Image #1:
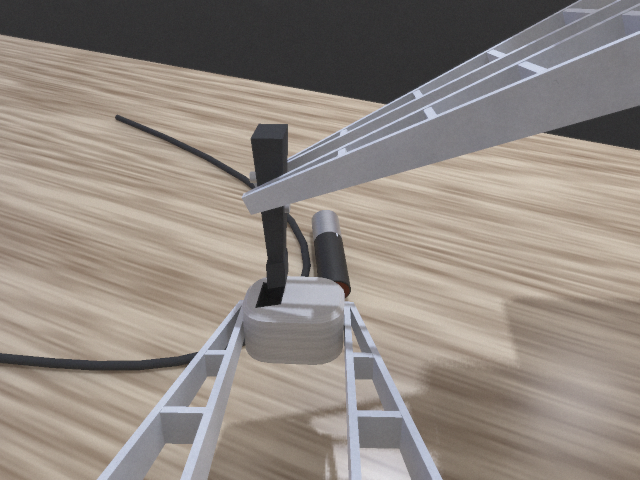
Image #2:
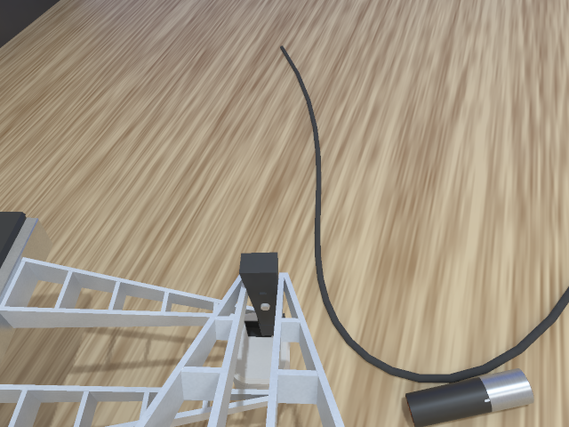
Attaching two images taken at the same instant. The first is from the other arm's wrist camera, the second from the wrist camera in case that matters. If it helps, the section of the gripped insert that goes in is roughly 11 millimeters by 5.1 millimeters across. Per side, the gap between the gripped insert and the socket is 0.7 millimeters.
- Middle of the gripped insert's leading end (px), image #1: [278, 278]
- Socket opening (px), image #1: [271, 294]
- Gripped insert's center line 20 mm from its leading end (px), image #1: [275, 219]
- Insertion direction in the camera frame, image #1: [0.00, 0.89, 0.46]
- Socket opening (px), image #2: [260, 328]
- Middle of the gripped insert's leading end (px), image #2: [272, 329]
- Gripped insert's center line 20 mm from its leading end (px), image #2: [266, 303]
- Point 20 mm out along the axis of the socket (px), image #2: [256, 303]
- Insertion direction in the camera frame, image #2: [0.02, 0.67, 0.74]
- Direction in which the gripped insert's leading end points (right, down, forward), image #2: [0.07, 0.67, 0.74]
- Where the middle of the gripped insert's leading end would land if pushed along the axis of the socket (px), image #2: [272, 332]
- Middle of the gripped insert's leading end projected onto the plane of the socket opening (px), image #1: [279, 285]

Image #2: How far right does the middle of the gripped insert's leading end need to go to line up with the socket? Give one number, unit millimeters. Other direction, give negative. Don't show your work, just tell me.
-4.7

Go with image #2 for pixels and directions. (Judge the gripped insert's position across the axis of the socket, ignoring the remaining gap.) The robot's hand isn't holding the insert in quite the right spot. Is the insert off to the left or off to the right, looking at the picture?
It's off to the right.

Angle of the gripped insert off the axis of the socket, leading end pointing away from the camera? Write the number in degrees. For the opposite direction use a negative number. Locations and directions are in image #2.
-0.6

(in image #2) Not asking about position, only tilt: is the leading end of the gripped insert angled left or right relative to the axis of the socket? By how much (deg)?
3.0° right

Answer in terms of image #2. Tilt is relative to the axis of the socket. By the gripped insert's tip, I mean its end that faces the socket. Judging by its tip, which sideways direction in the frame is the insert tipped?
Right

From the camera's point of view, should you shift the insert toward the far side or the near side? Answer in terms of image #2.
The far side

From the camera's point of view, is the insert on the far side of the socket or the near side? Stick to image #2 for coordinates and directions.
The near side

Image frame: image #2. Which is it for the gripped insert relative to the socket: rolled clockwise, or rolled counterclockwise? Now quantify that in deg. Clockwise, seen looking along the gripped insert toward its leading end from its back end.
0.3° counterclockwise

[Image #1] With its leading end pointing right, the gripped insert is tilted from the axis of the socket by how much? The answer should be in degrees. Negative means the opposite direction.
0.7
